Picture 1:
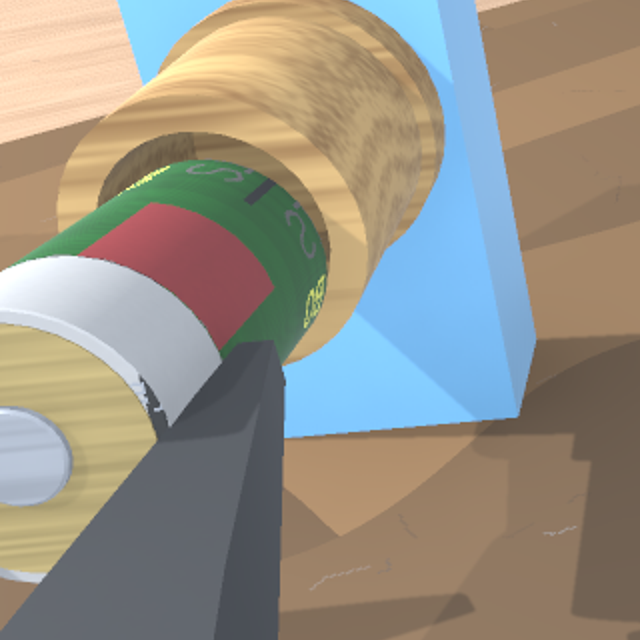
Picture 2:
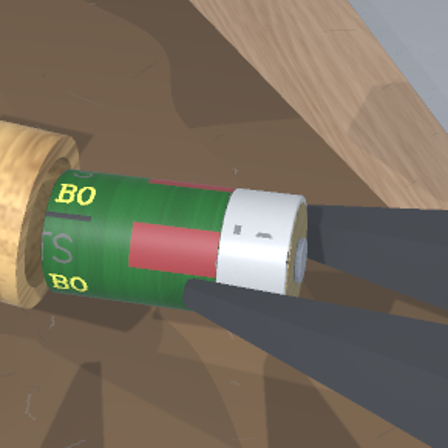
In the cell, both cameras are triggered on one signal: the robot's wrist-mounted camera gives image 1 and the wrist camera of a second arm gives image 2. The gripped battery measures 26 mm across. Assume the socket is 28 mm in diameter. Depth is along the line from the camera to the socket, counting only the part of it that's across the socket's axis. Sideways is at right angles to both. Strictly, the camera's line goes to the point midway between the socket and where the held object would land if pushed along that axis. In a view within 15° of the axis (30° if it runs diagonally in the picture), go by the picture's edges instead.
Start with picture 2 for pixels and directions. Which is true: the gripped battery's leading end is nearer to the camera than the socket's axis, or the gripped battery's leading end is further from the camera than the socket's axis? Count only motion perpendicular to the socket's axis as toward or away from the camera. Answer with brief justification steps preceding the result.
Picture 2: tip at (61, 230), socket at (49, 222)
Picture 1: tip at (219, 263), socket at (214, 240)
Let g be the gap along the axis, d the offset away from picture 2's camera, and s the offset downward in picture 2
s ≈ 1.1 mm
In picture 2 it looks 2.9 mm out along the axis: 0.96 g + 0.27 d = 2.9
In picture 1 it looks 2.1 mm across the axis (right is positive): 0.98 d + 0.2 s = 2.1
Solving: g = 2.5 mm, d = 1.9 mm
Answer: further

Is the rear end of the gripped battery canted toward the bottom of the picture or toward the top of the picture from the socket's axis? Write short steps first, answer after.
Tip at (61, 230)
50 mm back along its center line: (297, 260)
If it were straight, that would be at (293, 286)
The difference has a component of 26.0 px toward the top of the picture
At about 4.96 px/mm, that's 26.0 / 4.96 = 5.2 mm
Its rear end leans asin(5.2 / 50) = 6° that way, so its tip points toward the bottom of the picture
Answer: up

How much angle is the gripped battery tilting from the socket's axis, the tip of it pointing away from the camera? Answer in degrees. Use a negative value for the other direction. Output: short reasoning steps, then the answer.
If it were straight, the gripped battery would be seen about 75° from end-on
It's seen about 72° from end-on
Its rear end leans 75 - 72 = 3° nearer to the camera, so its tip points further from the camera
Answer: 3
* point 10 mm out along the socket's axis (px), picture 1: (185, 276)
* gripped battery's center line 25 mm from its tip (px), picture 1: (136, 341)
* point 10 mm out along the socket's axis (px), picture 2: (94, 233)
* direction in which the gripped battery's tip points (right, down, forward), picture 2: [-0.97, -0.11, 0.22]
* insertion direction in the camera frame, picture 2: [-0.96, -0.22, 0.18]
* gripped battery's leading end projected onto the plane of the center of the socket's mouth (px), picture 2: (50, 227)
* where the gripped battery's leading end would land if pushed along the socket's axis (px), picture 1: (225, 255)
